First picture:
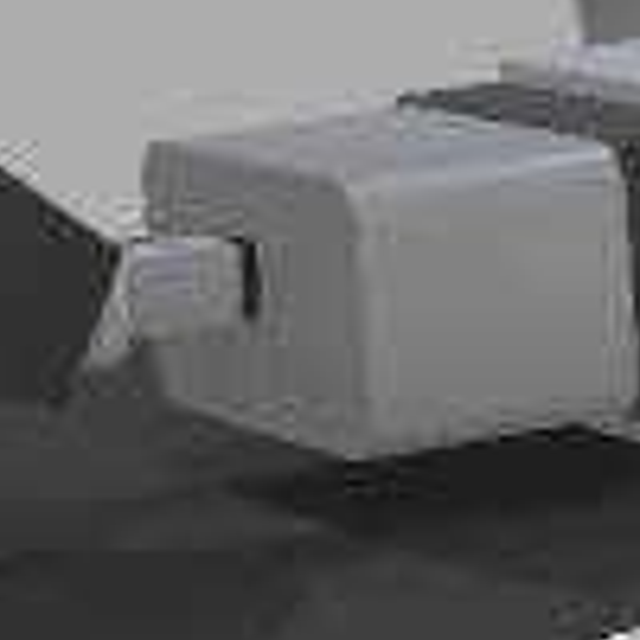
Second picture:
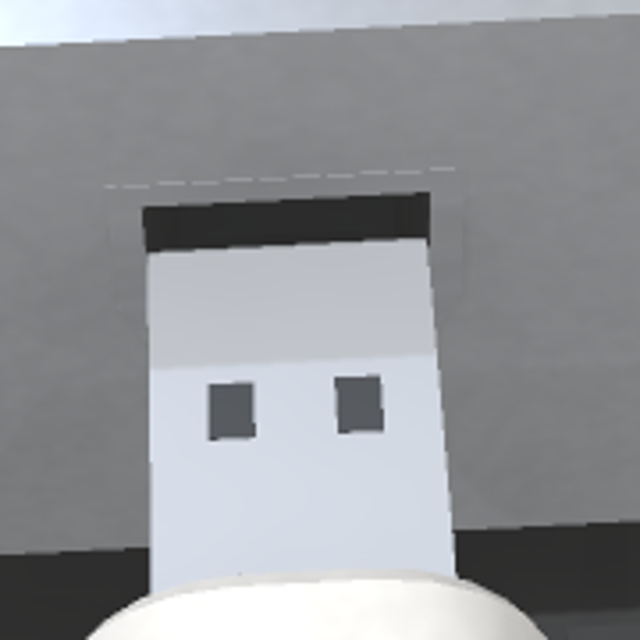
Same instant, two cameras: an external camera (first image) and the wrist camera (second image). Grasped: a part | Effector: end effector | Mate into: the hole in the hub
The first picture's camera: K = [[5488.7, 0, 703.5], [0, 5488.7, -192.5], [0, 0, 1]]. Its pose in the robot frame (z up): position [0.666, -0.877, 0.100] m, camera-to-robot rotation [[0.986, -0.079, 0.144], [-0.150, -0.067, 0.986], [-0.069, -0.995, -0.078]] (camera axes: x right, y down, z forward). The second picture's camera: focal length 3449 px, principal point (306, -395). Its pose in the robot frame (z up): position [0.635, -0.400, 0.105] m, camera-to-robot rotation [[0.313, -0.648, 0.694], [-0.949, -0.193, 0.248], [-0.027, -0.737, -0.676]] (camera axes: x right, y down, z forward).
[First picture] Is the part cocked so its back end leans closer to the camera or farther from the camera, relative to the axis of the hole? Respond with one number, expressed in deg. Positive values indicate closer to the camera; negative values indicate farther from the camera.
0

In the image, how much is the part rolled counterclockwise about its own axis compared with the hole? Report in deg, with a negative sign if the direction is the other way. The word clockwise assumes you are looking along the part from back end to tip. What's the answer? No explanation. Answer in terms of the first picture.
0

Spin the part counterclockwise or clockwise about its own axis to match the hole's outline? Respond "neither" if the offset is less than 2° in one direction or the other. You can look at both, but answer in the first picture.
neither

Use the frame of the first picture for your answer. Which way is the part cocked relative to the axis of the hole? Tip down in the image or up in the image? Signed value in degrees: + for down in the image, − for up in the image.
0
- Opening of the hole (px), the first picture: (240, 278)
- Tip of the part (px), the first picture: (225, 278)
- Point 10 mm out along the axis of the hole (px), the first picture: (139, 293)
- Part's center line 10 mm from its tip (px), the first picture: (124, 293)
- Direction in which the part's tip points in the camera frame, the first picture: [0.87, -0.10, 0.49]
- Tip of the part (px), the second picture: (290, 315)
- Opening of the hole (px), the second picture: (289, 278)
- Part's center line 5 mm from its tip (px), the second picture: (298, 461)
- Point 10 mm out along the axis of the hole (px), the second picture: (304, 575)
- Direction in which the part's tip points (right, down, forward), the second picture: [-0.04, -0.67, 0.74]
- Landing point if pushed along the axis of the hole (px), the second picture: (288, 274)
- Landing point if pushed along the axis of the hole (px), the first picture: (240, 276)
